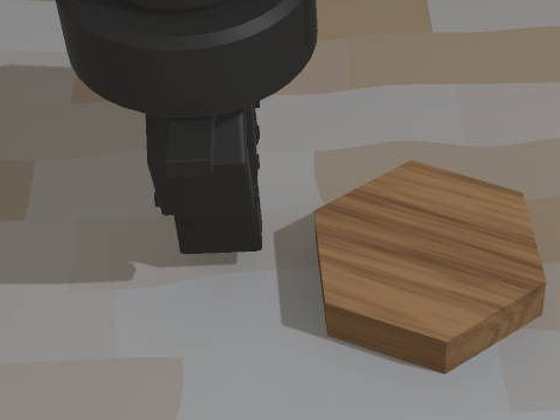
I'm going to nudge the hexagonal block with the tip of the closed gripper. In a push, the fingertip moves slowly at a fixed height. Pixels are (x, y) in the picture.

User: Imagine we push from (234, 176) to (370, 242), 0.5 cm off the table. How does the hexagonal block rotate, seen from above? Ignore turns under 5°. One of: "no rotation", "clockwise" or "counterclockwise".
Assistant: no rotation
